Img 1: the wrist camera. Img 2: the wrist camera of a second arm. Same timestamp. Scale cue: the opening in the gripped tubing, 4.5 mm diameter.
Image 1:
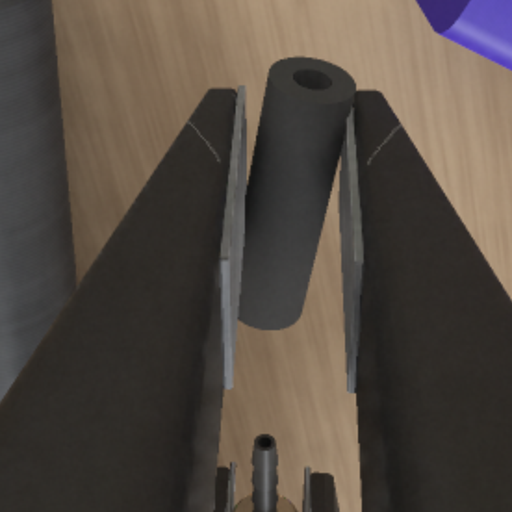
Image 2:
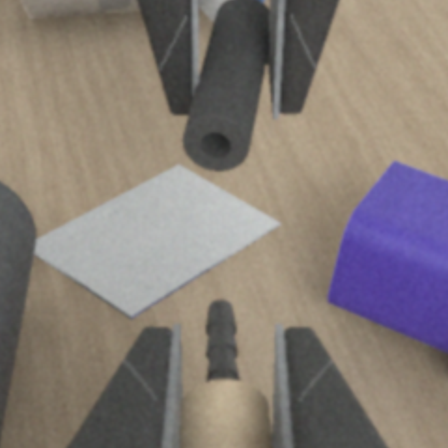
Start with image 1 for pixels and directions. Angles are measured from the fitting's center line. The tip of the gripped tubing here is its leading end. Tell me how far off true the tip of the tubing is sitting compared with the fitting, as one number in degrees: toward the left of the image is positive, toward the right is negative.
9°
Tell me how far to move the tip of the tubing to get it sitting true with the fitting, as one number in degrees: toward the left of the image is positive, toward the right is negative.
-9°
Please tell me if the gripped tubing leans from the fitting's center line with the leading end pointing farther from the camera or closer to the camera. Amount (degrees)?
1° farther
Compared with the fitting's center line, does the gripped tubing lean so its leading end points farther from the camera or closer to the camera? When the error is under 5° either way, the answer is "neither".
neither
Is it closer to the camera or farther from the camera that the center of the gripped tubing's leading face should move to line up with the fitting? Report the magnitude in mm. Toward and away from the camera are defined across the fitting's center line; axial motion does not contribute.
4.0 mm farther
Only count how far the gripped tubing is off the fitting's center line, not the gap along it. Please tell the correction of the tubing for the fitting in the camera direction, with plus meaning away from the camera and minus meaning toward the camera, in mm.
+4.0 mm
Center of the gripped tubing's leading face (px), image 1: (263, 304)
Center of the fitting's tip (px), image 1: (264, 442)
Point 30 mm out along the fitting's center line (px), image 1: (264, 286)
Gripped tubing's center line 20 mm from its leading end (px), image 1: (290, 181)
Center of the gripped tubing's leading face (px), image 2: (215, 145)
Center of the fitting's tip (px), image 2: (220, 308)
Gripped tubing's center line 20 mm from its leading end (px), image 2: (233, 70)
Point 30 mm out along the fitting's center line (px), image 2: (215, 168)
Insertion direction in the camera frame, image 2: [0.02, 0.73, -0.68]
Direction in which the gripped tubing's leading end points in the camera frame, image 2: [-0.14, 0.73, -0.66]
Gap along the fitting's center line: 30.3 mm
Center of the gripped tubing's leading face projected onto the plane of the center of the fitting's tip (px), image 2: (220, 285)
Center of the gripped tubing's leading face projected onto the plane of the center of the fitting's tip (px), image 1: (264, 463)
